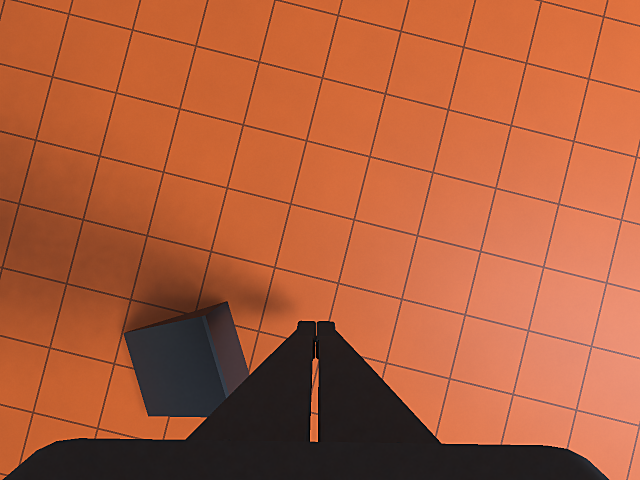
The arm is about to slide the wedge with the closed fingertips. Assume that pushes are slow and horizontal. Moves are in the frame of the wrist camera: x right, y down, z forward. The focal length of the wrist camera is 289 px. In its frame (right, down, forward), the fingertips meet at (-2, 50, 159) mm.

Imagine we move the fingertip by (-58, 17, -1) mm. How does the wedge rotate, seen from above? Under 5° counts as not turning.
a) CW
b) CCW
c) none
c
